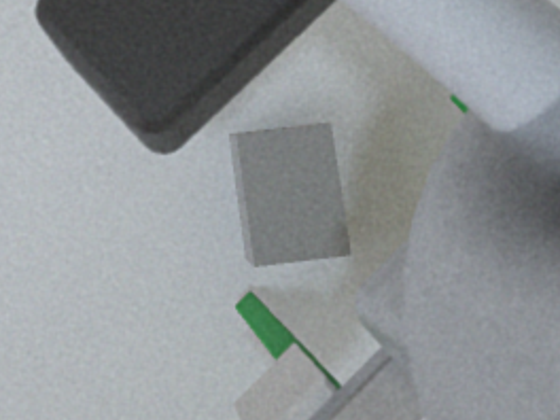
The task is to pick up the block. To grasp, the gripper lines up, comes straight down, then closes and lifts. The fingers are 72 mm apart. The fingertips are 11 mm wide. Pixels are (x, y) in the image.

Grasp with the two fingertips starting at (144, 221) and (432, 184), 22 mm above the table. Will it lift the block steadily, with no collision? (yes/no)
no
